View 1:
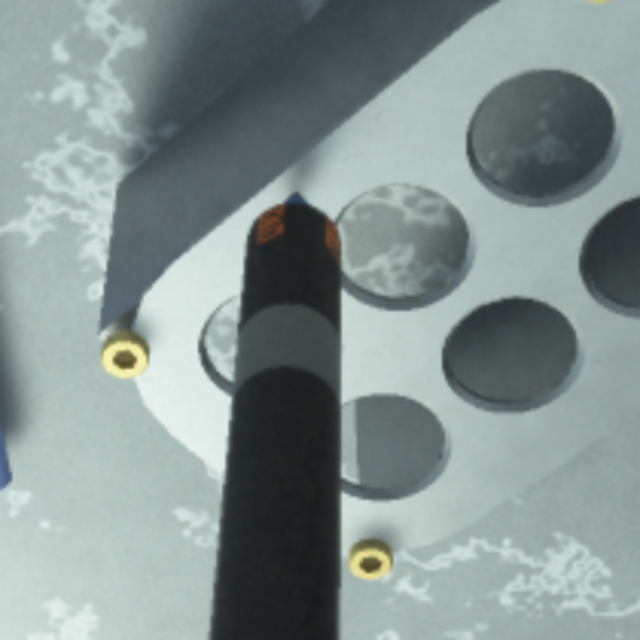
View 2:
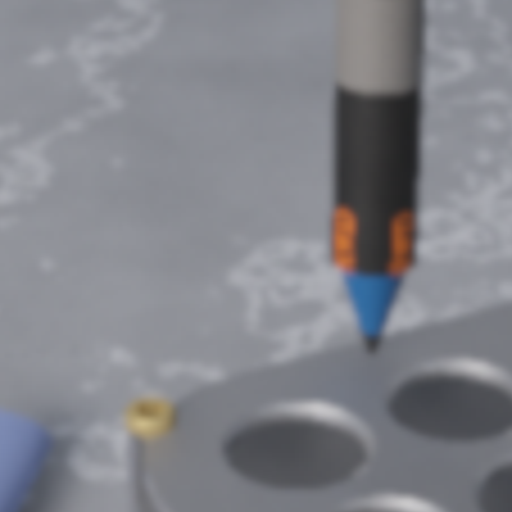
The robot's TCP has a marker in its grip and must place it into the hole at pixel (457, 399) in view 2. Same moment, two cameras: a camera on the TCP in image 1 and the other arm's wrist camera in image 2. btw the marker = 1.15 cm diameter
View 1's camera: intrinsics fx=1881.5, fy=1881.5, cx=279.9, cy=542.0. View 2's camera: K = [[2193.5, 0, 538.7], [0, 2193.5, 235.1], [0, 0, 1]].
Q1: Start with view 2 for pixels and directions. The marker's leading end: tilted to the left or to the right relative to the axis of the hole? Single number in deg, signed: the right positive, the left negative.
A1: 0
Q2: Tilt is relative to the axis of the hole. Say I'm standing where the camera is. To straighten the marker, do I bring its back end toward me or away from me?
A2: Toward
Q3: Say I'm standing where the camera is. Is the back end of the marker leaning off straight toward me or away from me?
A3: Away
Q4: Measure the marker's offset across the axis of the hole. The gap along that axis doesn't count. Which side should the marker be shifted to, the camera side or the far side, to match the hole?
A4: The camera side, 11 mm.
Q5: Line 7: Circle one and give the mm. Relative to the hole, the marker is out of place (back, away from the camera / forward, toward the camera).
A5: Back, away from the camera, 11 mm
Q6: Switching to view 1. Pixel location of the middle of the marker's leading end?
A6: (295, 196)
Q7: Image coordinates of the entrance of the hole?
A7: (401, 248)
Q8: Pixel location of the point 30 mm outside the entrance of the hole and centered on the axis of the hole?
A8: (413, 385)
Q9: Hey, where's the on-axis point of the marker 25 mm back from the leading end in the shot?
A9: (291, 288)
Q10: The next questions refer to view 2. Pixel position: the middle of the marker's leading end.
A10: (371, 352)
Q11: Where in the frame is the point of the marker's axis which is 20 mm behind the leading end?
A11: (375, 217)
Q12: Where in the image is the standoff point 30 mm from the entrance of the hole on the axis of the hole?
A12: (467, 201)
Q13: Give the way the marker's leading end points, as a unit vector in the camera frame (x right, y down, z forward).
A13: [-0.05, 0.92, 0.40]
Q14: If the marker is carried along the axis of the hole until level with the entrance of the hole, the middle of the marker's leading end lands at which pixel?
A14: (371, 353)
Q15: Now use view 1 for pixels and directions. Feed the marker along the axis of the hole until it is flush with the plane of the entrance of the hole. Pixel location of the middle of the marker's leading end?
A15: (295, 195)
